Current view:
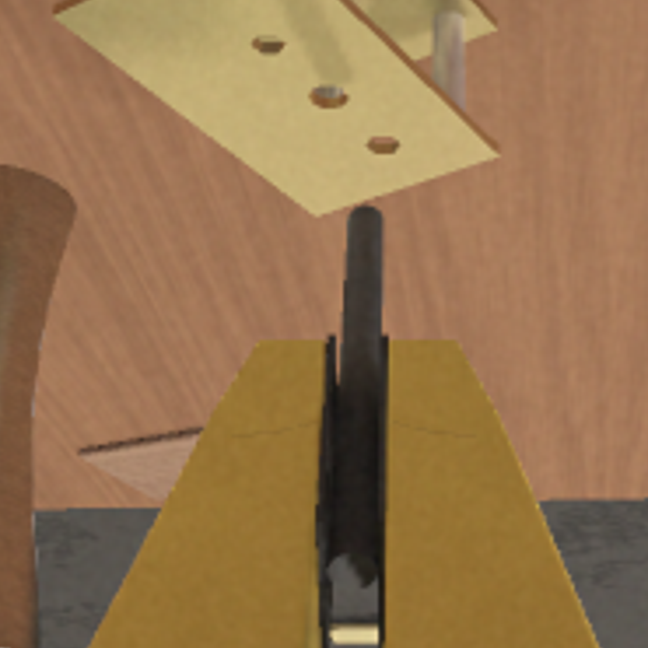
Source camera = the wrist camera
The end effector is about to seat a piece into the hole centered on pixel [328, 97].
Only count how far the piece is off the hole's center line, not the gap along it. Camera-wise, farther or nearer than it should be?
Nearer
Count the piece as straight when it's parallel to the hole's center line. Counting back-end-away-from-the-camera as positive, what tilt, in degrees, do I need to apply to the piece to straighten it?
28 degrees
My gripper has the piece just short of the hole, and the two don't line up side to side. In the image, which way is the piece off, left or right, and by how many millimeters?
Right, 5.6 mm
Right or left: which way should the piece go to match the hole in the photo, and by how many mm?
Left, 5.6 mm
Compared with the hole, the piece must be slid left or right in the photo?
Left
